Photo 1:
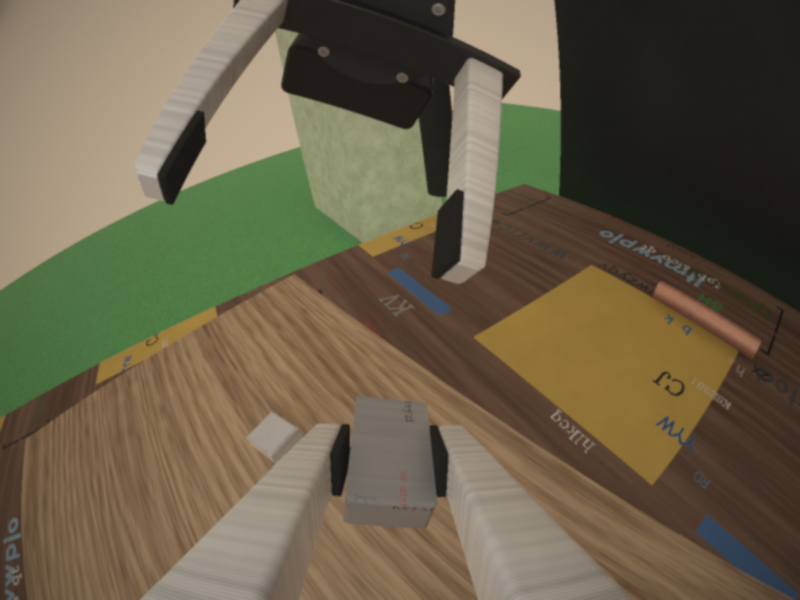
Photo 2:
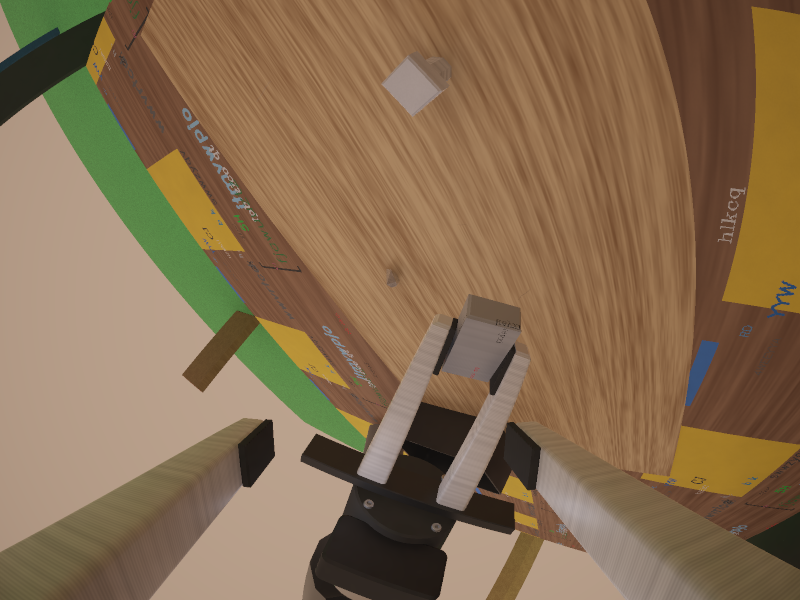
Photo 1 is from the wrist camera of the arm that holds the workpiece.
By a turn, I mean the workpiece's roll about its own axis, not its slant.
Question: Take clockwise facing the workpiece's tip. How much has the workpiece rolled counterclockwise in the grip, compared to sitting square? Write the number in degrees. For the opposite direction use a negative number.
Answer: 7

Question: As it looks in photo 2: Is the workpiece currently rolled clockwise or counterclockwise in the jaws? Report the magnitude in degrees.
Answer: 7° counterclockwise

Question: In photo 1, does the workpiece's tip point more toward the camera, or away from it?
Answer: away

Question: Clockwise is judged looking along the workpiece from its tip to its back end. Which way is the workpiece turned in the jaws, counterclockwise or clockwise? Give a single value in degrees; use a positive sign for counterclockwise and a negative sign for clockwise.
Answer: 7

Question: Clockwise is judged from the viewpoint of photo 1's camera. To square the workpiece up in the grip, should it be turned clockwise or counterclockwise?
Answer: counterclockwise
